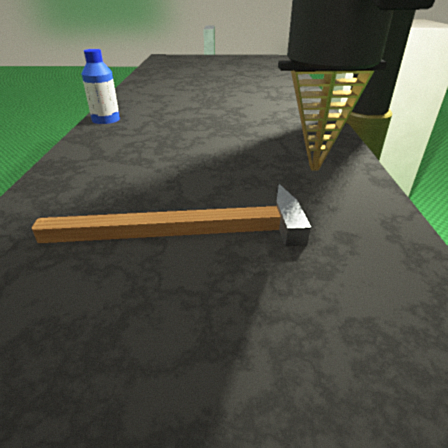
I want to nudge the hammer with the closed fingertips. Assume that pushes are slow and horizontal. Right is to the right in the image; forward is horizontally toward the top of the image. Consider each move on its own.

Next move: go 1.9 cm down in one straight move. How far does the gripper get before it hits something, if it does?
All the way

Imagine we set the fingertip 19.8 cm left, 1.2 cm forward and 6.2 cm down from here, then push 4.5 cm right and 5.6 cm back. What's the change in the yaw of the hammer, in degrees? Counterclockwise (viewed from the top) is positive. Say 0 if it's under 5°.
21

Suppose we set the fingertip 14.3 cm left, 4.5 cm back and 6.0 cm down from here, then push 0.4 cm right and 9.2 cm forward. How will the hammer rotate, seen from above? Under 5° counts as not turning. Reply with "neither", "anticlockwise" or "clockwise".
clockwise

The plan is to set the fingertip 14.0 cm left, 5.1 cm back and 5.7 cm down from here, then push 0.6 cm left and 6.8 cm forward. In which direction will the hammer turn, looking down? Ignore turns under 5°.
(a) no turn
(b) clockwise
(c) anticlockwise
b
